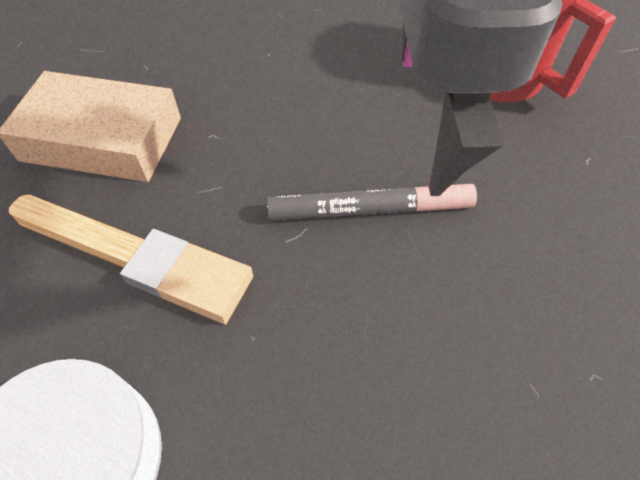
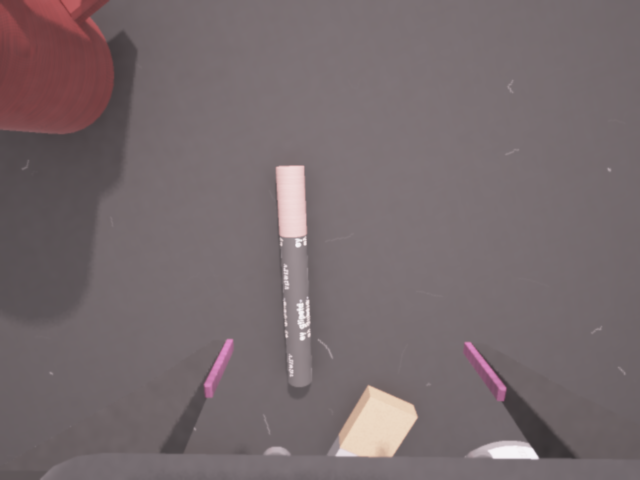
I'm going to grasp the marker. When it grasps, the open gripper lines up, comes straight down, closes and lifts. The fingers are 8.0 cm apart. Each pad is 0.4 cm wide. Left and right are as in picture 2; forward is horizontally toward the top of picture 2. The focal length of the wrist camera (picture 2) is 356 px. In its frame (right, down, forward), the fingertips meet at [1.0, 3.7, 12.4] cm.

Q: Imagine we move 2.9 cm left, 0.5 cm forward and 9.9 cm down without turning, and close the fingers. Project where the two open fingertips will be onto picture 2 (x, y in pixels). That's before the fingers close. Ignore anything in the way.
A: [225, 252] and [354, 254]

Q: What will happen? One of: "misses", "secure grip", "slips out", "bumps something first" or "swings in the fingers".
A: secure grip

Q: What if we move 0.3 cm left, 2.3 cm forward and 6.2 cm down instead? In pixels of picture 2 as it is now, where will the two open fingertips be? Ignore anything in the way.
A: [255, 239] and [414, 241]

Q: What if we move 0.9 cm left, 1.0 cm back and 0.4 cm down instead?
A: [212, 363] and [431, 366]

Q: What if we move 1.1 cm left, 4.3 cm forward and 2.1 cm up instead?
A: [165, 236] and [469, 240]

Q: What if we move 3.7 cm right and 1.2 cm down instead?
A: [338, 328] and [549, 331]

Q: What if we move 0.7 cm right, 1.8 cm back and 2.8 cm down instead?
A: [268, 348] and [452, 350]

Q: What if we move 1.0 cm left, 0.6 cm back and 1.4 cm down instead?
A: [217, 340] and [422, 342]

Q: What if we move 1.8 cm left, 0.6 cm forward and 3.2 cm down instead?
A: [210, 292] and [395, 294]

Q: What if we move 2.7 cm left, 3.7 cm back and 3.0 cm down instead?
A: [194, 384] and [370, 386]
